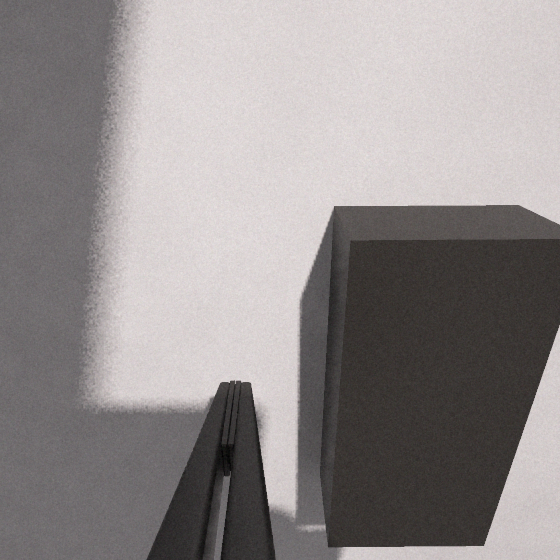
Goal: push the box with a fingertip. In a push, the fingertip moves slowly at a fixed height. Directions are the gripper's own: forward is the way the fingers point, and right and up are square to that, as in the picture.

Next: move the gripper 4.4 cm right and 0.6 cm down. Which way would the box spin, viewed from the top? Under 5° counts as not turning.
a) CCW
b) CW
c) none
c

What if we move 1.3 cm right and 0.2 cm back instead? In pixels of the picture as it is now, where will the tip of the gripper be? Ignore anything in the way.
[291, 400]

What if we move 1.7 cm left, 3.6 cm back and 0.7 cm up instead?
[106, 531]

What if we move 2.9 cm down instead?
[241, 471]
